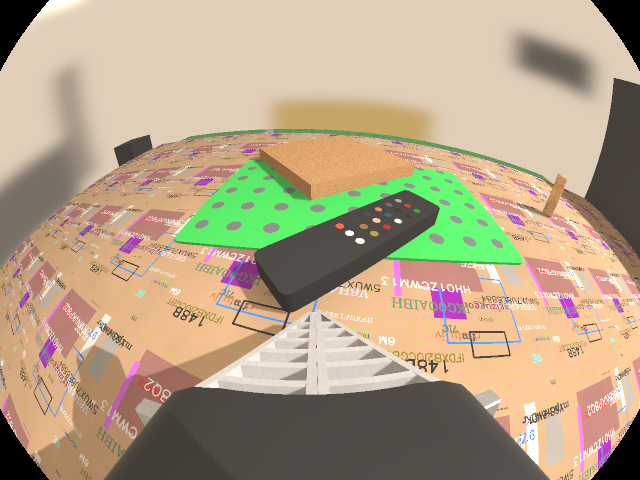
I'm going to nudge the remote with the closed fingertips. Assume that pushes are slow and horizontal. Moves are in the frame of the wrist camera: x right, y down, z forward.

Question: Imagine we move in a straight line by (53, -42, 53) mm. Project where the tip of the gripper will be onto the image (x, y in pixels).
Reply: (383, 245)

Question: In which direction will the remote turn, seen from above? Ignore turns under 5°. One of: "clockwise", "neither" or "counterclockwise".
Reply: neither

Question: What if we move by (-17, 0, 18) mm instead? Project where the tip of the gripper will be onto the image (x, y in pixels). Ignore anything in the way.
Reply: (290, 312)
